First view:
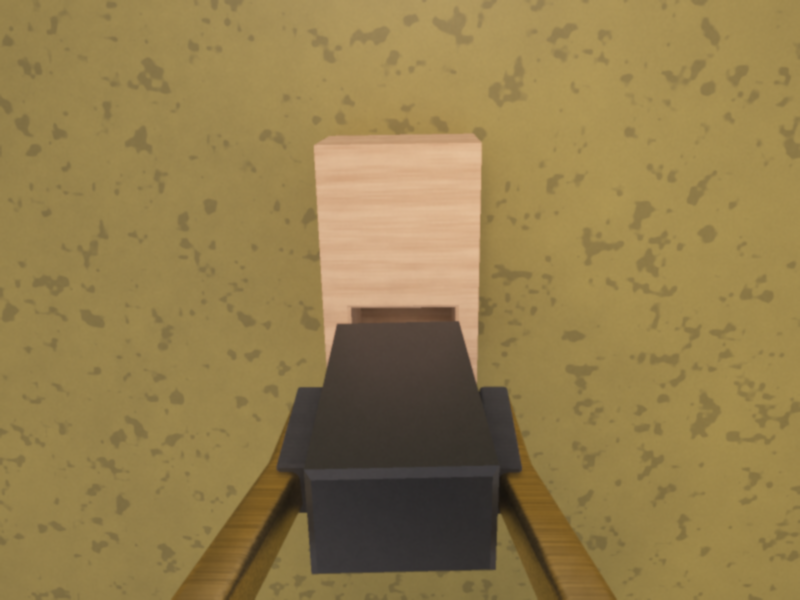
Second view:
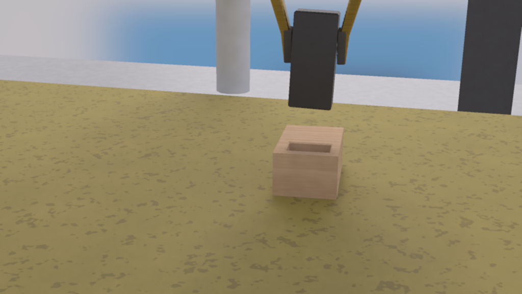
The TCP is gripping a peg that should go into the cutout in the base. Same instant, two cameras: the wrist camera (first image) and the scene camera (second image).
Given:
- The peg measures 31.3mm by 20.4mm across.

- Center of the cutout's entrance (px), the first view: (403,340)
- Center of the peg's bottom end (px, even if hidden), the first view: (398,357)
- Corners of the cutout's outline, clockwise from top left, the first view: (350,308), (455,308), (455,371), (353,372)
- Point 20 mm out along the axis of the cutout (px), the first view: (401,367)
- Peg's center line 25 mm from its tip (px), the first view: (399,401)
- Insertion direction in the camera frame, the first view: [0.03, -0.32, 0.95]
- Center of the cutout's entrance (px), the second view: (308,146)
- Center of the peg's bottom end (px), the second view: (310,105)
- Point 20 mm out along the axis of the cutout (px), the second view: (309,120)
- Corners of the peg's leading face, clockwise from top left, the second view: (292,101), (330,104), (329,110), (289,107)
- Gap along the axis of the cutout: 29.4 mm
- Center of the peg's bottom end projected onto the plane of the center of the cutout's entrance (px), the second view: (309,144)
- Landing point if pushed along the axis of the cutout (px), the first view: (402,318)

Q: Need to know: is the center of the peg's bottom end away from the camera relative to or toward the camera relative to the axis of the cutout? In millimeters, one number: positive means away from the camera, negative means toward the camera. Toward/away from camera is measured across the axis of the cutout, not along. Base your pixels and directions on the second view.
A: 7.2

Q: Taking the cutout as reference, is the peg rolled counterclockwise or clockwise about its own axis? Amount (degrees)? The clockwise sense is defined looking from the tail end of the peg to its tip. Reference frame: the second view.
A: 0 degrees

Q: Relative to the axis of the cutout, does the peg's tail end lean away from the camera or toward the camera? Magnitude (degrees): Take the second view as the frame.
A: 0 degrees

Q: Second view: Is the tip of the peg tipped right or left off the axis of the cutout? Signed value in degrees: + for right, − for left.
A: -3
